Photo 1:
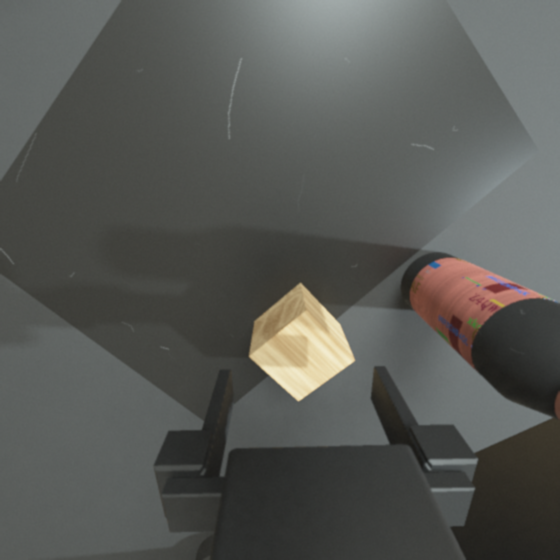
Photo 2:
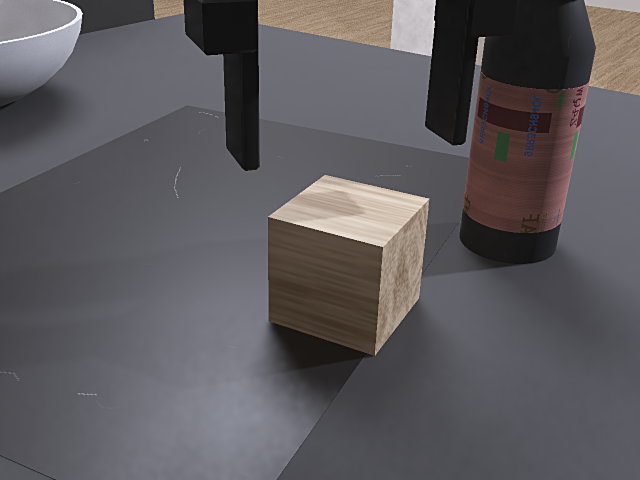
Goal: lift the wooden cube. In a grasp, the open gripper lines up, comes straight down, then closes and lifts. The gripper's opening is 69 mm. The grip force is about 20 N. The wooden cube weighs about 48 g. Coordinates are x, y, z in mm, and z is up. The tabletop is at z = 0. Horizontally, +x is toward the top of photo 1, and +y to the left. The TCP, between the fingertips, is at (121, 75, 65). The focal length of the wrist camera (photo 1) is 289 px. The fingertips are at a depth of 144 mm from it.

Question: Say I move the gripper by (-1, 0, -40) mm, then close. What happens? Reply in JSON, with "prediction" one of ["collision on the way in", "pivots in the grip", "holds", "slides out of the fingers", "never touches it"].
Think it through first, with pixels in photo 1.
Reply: Open fingertips: (242, 343) and (352, 341)
Their height above the table: 26 mm
Way in: clear.
The fingers overlap it by 17 mm from their tips.
Width at the pads: 60 mm
Once gripped, the pads press on it head-on.
Weight: about 48 g
Center of mass: (299, 338), 1 mm horizontally from the middle of where it's gripped
The pads can hold that.
Answer: {"prediction": "holds"}

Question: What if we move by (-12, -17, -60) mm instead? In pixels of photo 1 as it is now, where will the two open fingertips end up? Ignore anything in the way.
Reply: (270, 340) and (368, 338)

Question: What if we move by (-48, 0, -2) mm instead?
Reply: (238, 452) and (361, 449)
